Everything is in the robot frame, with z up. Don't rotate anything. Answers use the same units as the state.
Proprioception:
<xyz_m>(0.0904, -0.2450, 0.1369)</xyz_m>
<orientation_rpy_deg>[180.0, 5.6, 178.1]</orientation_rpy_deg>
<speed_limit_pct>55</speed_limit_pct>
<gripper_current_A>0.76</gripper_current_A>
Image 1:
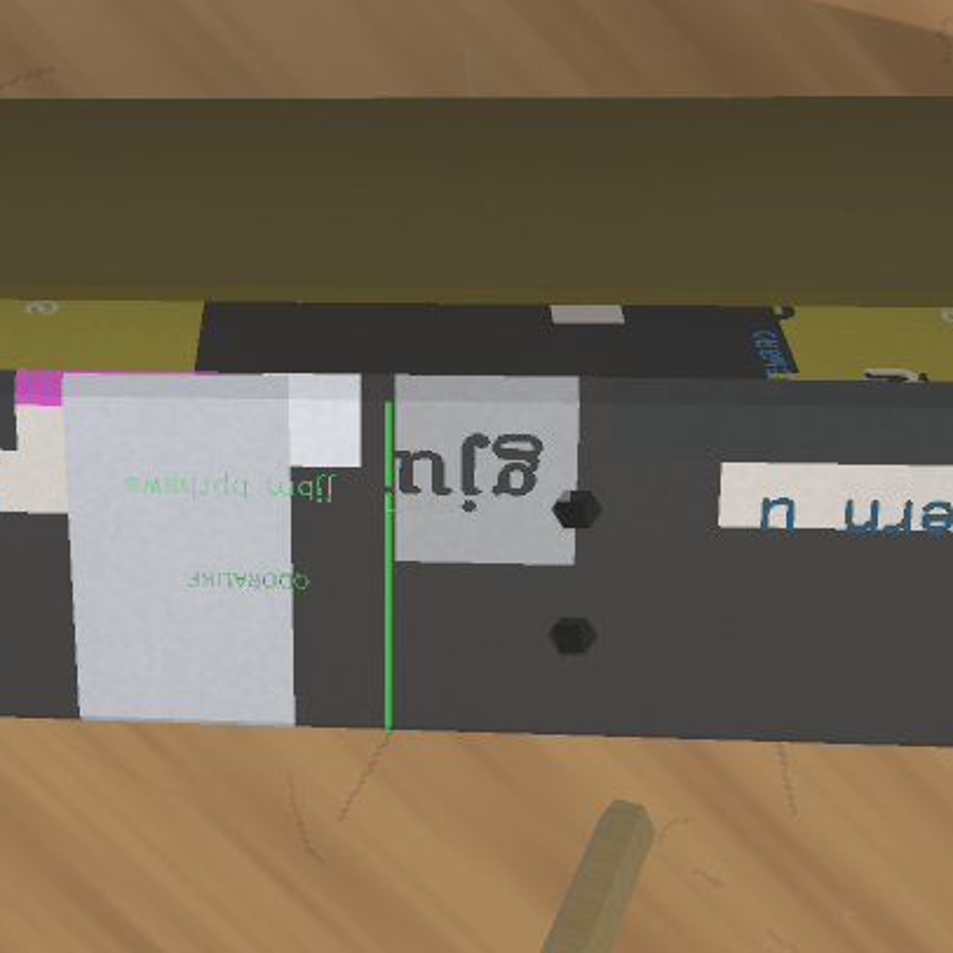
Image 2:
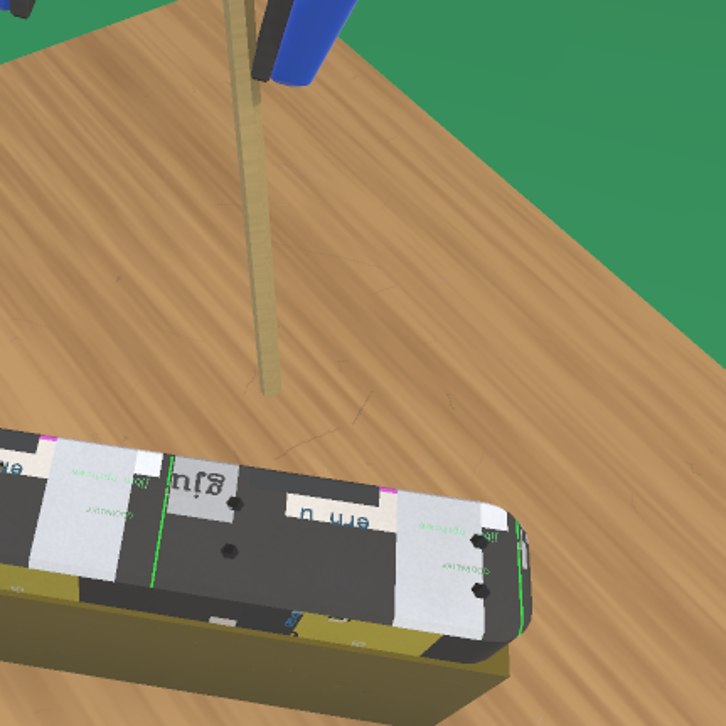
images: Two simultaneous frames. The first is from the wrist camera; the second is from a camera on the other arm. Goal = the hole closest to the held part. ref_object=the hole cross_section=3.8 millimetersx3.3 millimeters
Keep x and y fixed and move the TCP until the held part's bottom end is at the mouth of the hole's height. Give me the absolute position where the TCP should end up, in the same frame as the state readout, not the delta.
(0.0904, -0.2450, 0.1019)
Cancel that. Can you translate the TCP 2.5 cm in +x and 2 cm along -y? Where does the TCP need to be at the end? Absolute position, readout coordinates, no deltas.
(0.1154, -0.2650, 0.1369)
